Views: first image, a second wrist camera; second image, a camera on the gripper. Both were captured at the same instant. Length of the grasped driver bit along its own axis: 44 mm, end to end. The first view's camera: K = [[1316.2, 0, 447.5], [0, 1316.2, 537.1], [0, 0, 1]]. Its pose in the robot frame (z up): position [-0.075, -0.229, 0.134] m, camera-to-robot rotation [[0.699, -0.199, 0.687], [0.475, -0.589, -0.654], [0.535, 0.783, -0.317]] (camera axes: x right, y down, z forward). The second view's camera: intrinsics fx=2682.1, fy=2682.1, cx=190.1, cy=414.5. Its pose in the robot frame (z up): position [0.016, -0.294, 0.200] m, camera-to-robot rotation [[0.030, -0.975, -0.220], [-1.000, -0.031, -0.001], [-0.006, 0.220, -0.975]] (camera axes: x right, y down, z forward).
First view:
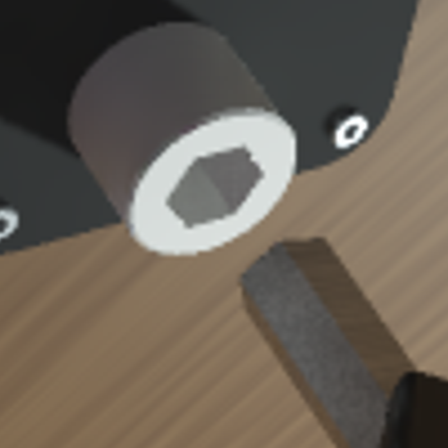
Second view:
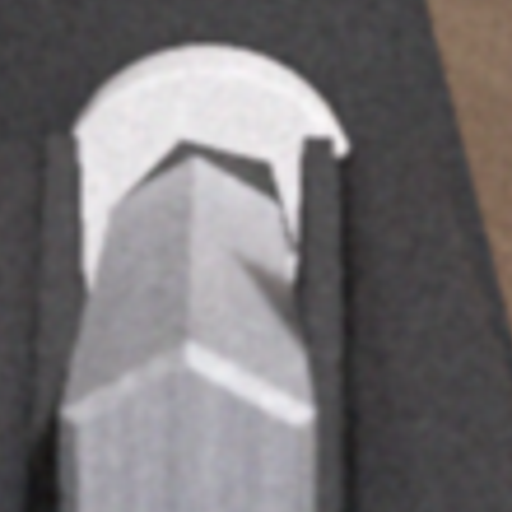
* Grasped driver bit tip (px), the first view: [281, 269]
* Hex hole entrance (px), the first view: [215, 187]
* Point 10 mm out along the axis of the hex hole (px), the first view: [272, 270]
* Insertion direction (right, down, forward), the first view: [-0.53, -0.78, 0.32]
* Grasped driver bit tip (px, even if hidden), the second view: [194, 251]
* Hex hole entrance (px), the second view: [205, 227]
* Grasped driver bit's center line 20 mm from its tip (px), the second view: [192, 334]
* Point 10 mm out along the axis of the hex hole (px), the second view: [205, 259]
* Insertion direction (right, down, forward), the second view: [0.01, -0.22, 0.98]
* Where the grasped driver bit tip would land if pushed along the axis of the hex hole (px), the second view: [195, 218]
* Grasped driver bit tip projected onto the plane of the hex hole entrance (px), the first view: [221, 183]
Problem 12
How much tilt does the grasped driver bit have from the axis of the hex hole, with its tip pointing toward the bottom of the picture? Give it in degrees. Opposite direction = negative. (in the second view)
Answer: 0
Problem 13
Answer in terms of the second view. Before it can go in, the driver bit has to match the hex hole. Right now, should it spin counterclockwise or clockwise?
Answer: counterclockwise
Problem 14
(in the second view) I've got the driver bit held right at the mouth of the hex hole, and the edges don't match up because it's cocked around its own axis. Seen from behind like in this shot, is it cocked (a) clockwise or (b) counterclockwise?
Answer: a
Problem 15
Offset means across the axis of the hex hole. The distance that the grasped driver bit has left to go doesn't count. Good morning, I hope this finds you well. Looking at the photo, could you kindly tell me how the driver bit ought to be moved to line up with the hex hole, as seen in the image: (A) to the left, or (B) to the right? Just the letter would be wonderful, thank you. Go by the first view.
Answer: A
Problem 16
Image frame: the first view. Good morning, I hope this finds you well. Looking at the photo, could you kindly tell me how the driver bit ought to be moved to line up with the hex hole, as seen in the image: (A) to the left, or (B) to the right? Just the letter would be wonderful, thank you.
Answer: A
